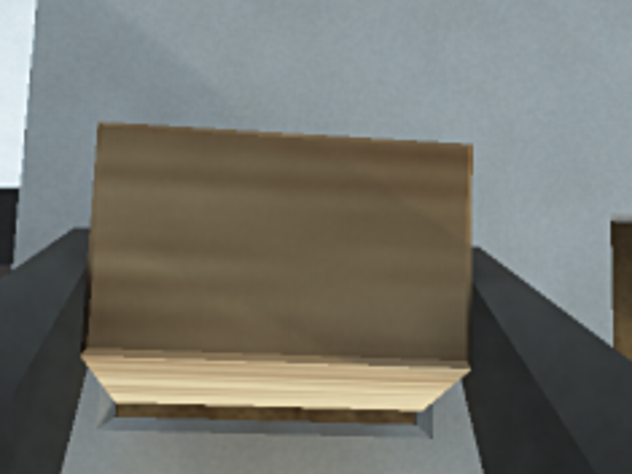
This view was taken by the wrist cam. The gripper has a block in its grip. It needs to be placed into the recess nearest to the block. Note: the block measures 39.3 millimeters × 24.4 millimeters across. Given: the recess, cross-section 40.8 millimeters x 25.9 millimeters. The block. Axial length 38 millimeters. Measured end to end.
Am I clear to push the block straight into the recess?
Yes. It's lined up and straight, so slide it straight in.
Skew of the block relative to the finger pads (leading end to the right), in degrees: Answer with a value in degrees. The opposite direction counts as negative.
0
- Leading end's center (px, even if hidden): (275, 314)
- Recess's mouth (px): (272, 324)
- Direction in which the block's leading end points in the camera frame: [-0.16, 0.23, 0.96]
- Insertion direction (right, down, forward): [-0.16, 0.23, 0.96]
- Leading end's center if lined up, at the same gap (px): (273, 315)
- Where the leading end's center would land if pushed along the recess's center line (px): (273, 324)
